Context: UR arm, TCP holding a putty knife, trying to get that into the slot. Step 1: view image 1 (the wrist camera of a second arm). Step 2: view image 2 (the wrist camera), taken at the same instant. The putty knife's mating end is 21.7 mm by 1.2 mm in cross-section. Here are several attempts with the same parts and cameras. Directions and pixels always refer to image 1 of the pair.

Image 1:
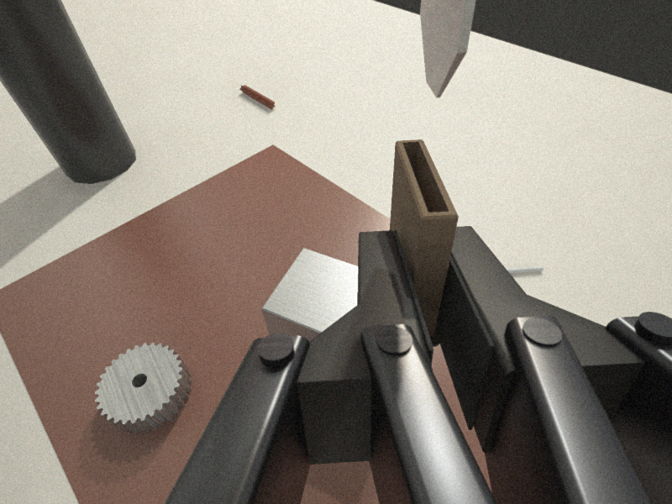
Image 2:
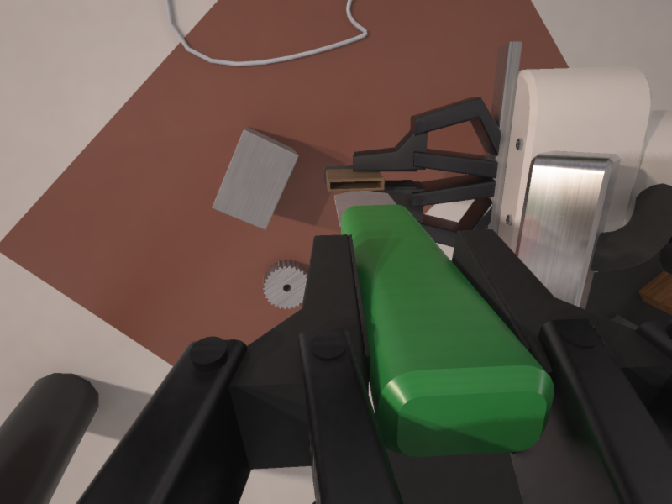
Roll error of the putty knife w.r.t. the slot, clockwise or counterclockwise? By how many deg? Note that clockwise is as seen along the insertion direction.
0.0°

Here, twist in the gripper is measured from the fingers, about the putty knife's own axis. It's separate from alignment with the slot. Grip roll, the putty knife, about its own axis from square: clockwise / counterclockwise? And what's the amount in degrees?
0.0°

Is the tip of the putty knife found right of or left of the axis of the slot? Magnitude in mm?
0.0 mm

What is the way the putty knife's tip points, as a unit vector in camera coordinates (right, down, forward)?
[0.04, 0.75, 0.66]

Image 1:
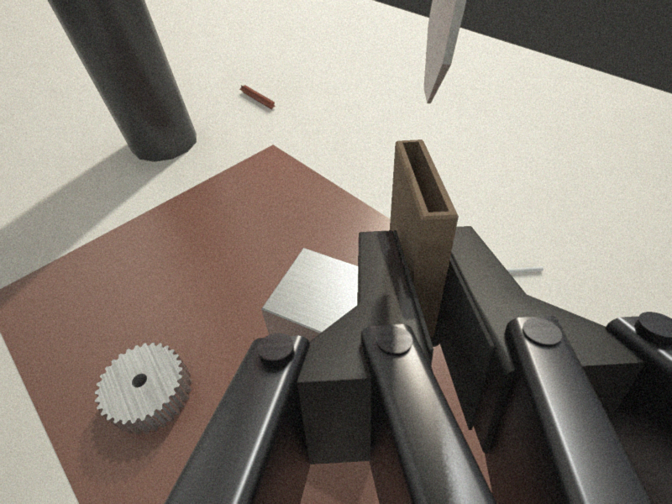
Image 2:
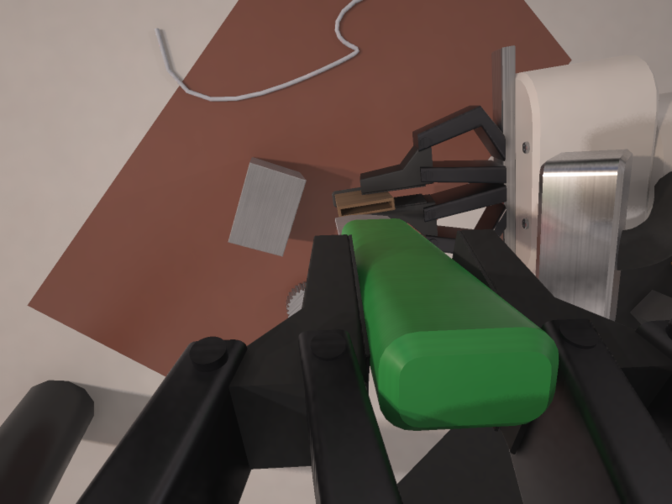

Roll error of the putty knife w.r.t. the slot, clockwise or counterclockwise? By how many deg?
clockwise, 7.4°

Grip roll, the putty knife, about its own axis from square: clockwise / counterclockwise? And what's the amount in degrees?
0.0°

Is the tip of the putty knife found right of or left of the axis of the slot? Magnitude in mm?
left, 0.8 mm

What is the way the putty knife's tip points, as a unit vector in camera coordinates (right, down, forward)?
[-0.05, 0.74, 0.67]

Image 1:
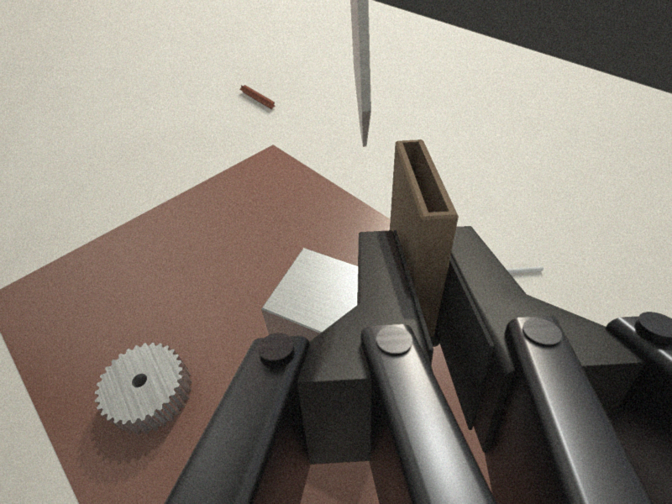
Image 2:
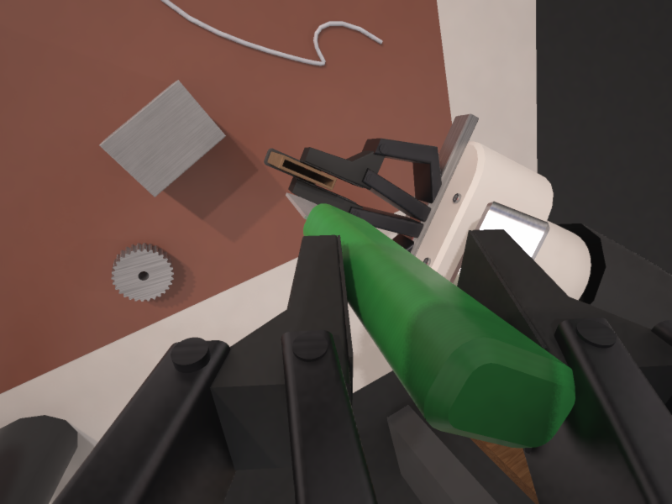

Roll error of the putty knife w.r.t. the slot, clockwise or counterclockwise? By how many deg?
clockwise, 1.5°

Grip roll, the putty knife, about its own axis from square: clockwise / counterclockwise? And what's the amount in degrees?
clockwise, 27.4°

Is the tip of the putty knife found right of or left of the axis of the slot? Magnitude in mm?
left, 10.2 mm

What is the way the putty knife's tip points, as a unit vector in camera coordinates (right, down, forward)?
[0.08, 0.78, 0.62]

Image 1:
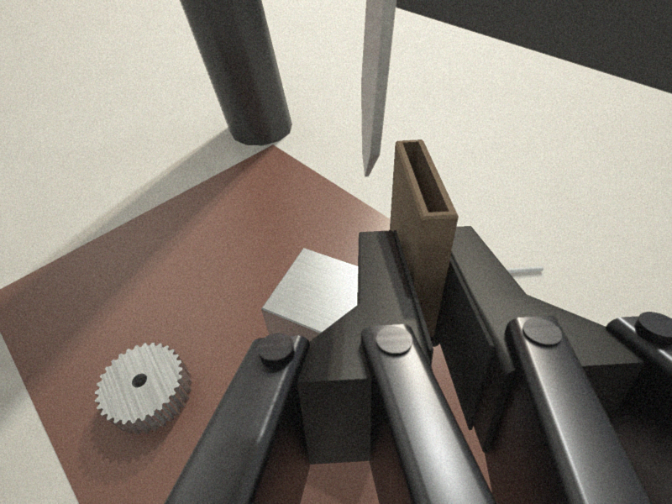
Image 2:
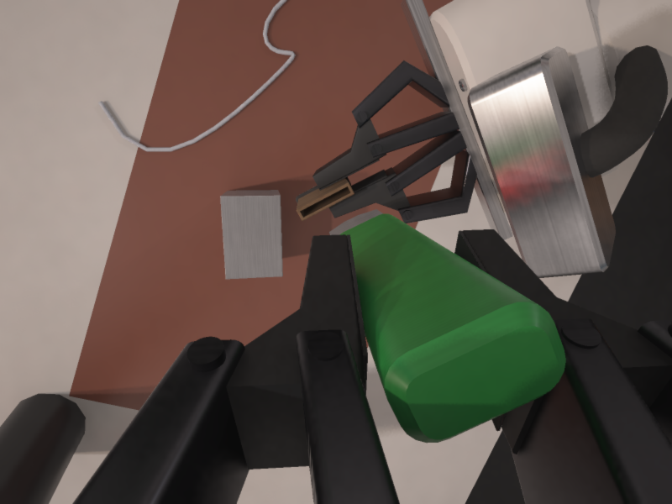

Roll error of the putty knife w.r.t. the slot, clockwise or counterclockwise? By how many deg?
clockwise, 2.1°

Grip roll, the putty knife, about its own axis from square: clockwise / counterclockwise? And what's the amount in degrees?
counterclockwise, 23.7°

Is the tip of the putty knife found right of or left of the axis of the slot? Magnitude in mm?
left, 9.4 mm

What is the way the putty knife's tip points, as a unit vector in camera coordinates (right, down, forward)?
[-0.02, 0.72, 0.69]

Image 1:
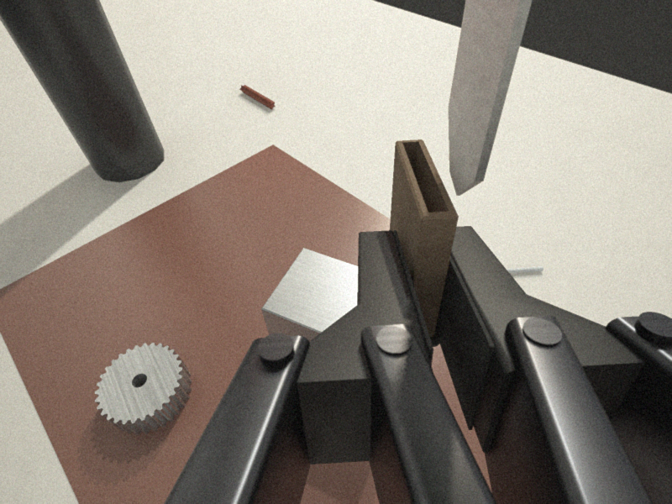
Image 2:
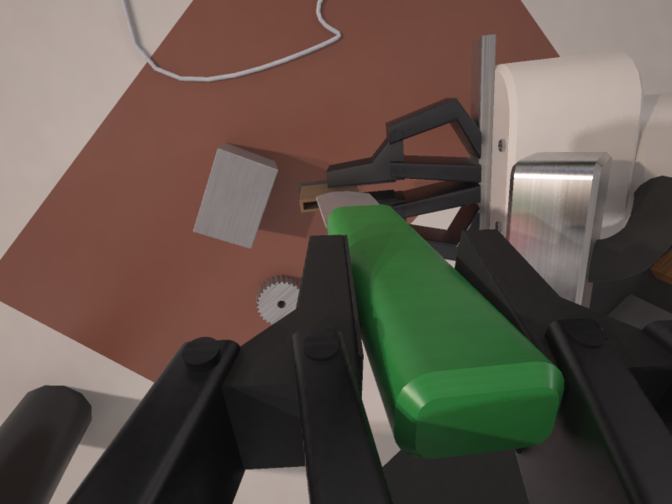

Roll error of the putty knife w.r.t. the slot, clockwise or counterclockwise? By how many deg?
clockwise, 4.7°

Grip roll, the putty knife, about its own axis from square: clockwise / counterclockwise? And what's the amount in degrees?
0.0°

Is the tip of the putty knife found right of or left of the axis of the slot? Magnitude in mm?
right, 5.5 mm

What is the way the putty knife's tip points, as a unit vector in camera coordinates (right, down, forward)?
[0.04, 0.71, 0.71]

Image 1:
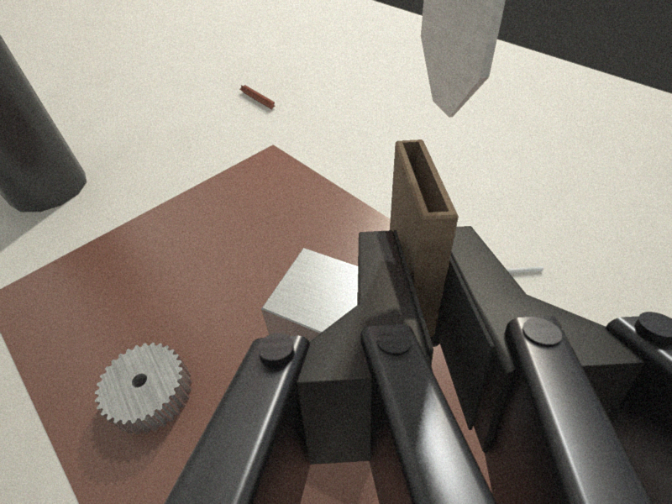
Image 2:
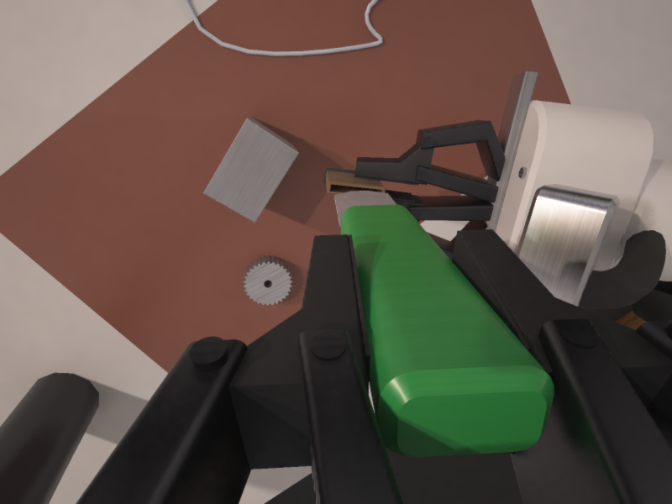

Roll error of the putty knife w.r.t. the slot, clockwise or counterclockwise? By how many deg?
counterclockwise, 8.0°

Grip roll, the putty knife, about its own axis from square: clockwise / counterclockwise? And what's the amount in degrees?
0.0°

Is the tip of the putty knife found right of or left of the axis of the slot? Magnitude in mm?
right, 1.8 mm

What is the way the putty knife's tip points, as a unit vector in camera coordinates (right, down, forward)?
[0.04, 0.75, 0.66]
